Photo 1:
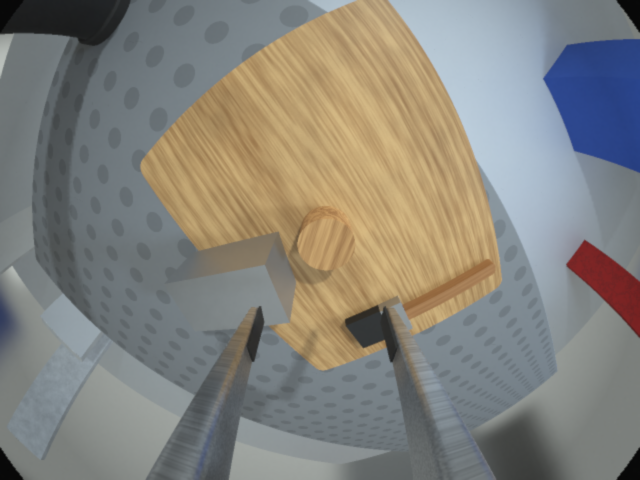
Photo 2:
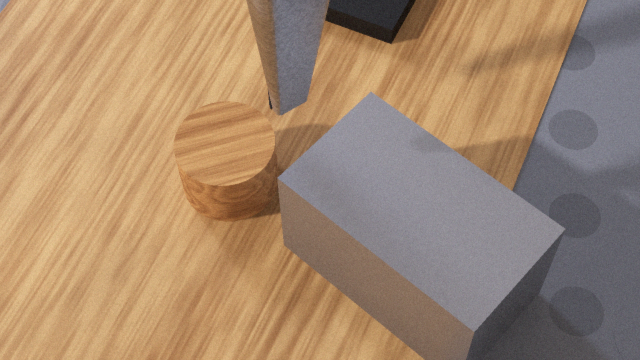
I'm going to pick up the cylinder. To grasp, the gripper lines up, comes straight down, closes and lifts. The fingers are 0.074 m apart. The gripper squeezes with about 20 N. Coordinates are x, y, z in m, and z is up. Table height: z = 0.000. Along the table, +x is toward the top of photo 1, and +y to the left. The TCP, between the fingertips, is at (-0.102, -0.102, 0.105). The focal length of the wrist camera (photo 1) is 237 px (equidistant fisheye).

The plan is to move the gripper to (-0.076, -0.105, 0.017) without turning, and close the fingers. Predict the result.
It's held firmly, and lifts cleanly.

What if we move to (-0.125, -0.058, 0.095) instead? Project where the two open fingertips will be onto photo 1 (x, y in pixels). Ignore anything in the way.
(214, 322) and (311, 328)

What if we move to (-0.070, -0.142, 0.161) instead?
(329, 359) and (500, 337)
